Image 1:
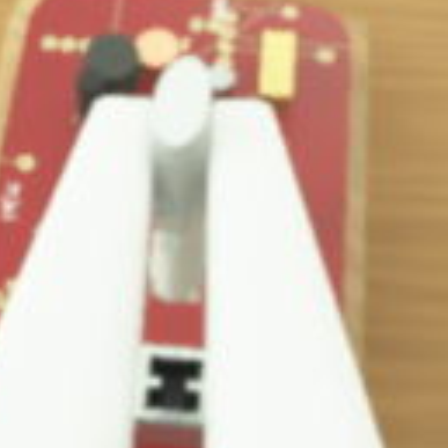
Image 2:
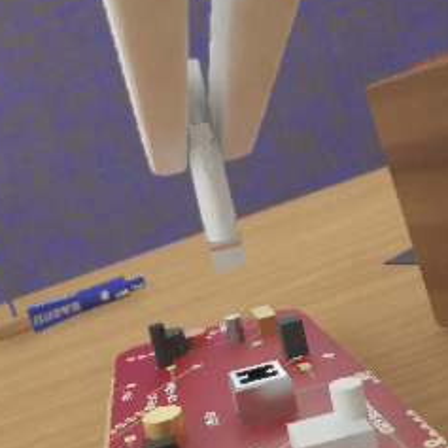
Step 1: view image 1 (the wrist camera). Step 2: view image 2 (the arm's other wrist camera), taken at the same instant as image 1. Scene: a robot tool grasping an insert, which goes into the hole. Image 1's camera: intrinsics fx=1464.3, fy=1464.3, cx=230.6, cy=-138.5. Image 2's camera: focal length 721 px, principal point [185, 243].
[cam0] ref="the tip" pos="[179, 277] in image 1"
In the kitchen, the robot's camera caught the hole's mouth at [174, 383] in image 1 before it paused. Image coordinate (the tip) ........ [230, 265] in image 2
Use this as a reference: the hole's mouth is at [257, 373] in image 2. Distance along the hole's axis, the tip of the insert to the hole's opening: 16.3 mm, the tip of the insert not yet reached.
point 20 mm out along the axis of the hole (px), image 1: [174, 294]
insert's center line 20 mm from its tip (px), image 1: [181, 168]
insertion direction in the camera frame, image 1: [-0.03, 0.68, 0.73]
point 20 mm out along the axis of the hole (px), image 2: [226, 245]
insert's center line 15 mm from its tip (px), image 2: [207, 169]
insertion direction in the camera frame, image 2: [0.23, 0.96, 0.13]
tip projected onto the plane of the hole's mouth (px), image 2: [253, 366]
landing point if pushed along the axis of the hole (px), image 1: [178, 350]

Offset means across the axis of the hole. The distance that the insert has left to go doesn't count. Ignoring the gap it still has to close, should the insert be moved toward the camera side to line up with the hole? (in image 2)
Yes

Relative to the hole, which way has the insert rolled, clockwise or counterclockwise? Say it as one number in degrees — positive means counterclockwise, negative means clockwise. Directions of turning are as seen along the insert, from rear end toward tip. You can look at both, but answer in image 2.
-4

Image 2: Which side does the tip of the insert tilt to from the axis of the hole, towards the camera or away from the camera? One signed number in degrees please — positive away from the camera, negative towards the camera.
0
